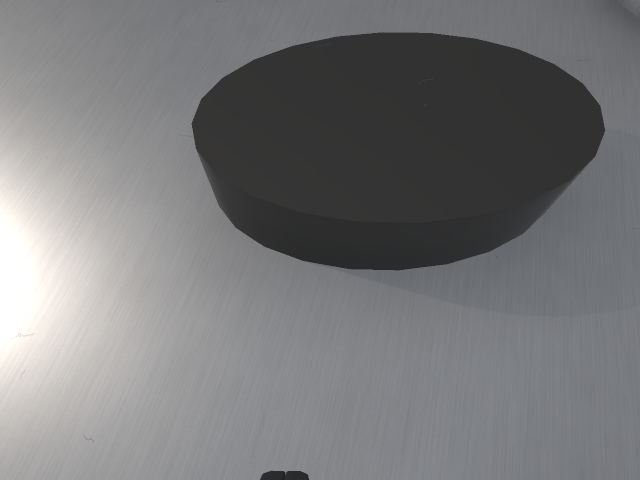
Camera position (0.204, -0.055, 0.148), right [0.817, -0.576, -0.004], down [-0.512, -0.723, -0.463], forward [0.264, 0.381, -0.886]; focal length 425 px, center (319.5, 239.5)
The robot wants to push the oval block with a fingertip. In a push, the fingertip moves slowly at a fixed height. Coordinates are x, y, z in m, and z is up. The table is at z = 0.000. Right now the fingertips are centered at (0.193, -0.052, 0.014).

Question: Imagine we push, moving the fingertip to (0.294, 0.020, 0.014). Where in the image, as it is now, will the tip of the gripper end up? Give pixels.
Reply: (397, 146)

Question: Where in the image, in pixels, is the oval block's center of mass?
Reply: (390, 148)

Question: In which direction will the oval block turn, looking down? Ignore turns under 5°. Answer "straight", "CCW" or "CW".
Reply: straight
